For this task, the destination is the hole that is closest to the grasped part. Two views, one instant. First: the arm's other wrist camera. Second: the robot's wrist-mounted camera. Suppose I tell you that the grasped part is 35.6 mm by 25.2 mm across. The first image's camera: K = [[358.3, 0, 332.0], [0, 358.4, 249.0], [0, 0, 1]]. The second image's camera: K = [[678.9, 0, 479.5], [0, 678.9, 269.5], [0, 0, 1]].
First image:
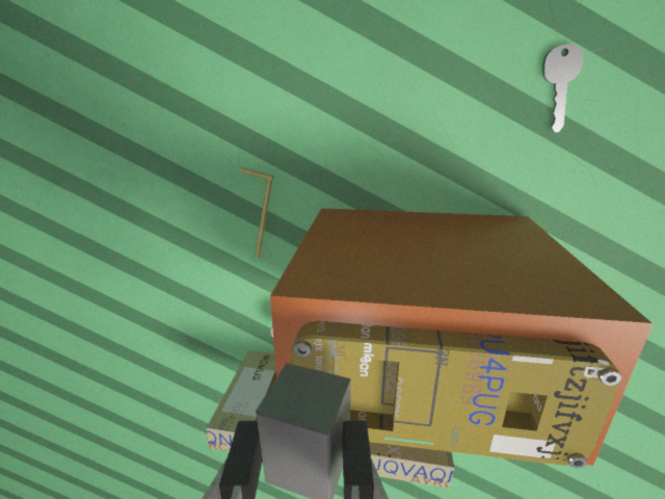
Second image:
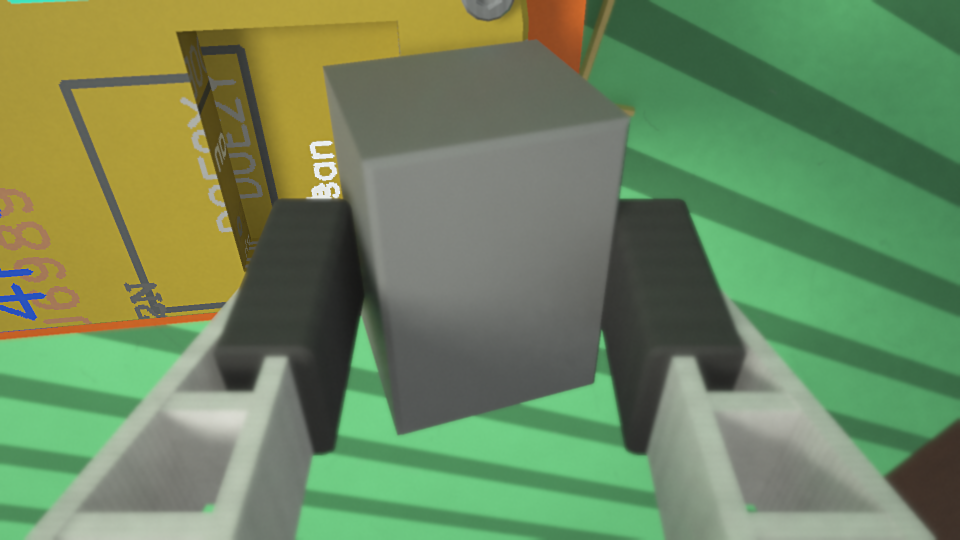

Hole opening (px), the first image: [363, 395]
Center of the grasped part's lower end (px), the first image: [319, 404]
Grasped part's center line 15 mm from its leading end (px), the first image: [304, 437]
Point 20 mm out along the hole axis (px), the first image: [360, 438]
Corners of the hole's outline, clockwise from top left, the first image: [331, 355], [399, 361], [393, 431], [331, 424]
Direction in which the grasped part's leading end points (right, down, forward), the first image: [0.32, -0.40, 0.86]
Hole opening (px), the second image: [312, 160]
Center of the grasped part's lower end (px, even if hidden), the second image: [439, 185]
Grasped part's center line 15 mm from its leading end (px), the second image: [475, 249]
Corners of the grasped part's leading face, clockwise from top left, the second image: [328, 69], [529, 43], [521, 271], [363, 305]
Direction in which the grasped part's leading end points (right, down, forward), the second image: [-0.32, -0.57, 0.75]
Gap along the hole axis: 7.8 mm
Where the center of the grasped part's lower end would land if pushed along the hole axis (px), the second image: [434, 156]
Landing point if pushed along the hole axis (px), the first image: [322, 389]
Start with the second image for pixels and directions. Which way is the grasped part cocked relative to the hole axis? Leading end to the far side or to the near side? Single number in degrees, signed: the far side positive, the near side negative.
2
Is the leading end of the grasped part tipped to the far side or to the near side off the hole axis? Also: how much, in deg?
Far side, 2°
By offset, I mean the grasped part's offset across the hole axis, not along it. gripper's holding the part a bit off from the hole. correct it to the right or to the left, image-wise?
to the left
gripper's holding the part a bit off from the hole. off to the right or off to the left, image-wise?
to the right
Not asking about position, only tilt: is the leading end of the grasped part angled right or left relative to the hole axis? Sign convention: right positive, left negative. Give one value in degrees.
-11
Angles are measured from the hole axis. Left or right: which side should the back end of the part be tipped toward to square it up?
Left
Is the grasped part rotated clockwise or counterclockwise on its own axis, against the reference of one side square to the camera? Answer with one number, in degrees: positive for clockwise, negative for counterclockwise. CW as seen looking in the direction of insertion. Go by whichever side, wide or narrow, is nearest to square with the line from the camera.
23
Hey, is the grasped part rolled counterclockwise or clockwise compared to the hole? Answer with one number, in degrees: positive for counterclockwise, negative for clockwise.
0
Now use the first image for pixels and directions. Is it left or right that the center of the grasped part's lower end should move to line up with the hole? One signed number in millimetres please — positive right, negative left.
16.5
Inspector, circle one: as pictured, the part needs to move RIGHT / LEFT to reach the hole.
Right
